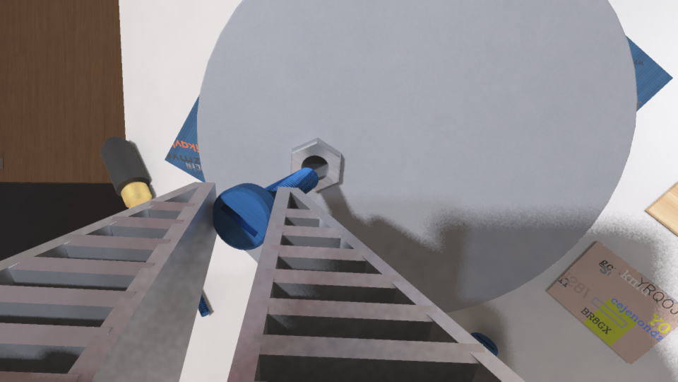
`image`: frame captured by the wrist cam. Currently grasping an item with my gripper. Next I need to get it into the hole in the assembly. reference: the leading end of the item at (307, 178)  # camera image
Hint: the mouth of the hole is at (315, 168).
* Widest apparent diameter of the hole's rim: 28 px
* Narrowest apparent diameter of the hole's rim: 25 px
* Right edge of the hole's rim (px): (328, 171)
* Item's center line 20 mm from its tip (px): (278, 196)
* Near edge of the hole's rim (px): (317, 155)
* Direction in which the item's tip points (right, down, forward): [0.25, -0.22, 0.94]
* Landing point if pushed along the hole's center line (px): (310, 165)
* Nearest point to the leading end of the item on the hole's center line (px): (312, 181)
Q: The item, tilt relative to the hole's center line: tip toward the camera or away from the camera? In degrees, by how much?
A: Away, 13°
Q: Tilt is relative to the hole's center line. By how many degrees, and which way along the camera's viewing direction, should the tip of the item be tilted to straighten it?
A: 13° toward the camera
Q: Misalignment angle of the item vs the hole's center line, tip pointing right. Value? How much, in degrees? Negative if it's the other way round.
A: +15
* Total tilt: 20°
